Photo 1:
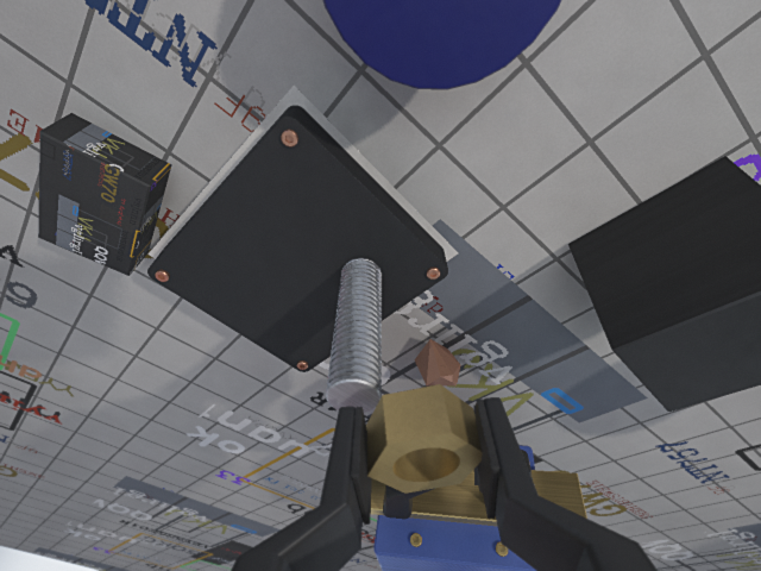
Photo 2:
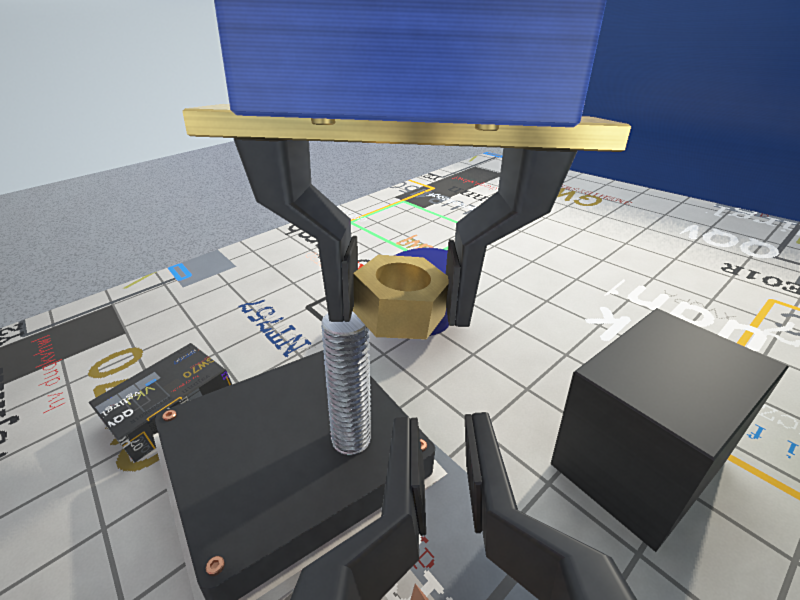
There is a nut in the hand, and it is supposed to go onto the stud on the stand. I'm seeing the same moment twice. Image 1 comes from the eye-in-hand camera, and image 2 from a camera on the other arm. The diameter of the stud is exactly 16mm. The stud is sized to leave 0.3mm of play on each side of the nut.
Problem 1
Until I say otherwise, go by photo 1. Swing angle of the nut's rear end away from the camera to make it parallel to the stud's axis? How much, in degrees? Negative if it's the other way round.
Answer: -1

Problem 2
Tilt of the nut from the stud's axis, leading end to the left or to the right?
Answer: Left

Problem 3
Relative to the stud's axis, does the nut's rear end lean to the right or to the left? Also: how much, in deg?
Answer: Right, 5°

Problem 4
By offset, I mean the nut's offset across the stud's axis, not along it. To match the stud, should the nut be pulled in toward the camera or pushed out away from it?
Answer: Pulled in

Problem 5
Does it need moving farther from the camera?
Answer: No.

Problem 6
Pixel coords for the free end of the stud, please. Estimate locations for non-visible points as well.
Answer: (353,398)

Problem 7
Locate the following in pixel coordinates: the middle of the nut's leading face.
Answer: (418,416)

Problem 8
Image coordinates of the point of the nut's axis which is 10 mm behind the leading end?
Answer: (424,451)

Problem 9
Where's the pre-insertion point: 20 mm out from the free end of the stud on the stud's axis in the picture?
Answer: (348,467)

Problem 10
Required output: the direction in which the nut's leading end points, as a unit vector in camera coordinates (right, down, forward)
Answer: [-0.08, -0.63, 0.77]

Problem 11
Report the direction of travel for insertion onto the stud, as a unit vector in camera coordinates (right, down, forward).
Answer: [0.00, -0.62, 0.79]

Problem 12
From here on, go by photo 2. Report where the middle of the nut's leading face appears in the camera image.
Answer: (398,313)

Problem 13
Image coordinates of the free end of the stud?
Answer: (345,319)

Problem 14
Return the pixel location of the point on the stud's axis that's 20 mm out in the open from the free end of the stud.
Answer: (342,265)

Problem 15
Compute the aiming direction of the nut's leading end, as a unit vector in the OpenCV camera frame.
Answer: [-0.11, 0.83, 0.55]

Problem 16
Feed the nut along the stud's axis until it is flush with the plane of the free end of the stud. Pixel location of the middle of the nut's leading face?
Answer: (398,326)

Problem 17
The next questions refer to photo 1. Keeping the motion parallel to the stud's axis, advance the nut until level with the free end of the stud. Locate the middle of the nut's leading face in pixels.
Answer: (416,400)

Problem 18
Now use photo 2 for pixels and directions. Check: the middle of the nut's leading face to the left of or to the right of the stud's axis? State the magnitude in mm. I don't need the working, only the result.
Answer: Right, 17.2 mm

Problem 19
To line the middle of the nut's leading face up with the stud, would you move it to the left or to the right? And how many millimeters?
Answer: Left, 17.2 mm
